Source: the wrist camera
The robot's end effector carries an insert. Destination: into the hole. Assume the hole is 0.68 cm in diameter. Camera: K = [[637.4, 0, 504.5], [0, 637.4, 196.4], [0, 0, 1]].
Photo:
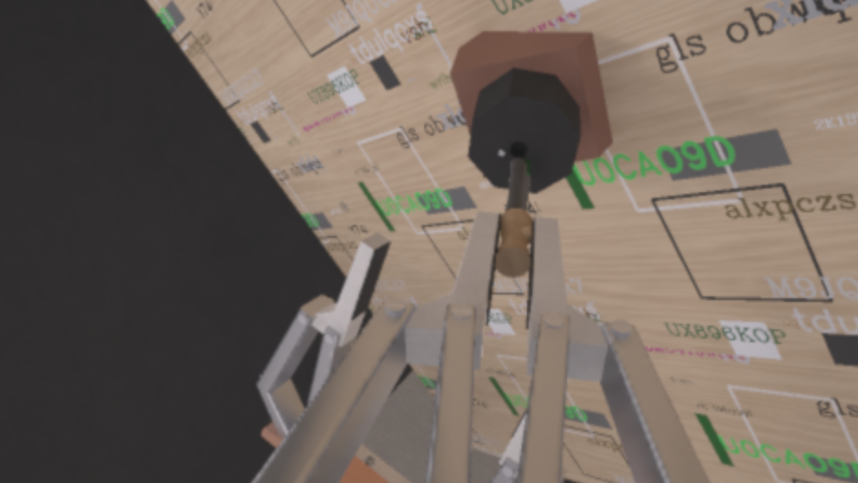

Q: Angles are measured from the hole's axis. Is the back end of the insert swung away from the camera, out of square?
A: No

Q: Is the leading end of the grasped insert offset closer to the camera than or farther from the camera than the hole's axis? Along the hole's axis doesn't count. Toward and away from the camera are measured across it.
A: farther

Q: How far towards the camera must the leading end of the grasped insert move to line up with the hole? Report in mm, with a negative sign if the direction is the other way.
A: 4

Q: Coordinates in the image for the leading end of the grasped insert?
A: (521, 164)

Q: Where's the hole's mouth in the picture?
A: (518, 149)

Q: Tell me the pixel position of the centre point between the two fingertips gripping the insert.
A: (515, 230)

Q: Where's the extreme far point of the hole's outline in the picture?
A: (517, 158)

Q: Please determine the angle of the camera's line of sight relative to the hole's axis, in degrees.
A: 31

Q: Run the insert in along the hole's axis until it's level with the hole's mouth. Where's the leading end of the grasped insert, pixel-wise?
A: (521, 160)
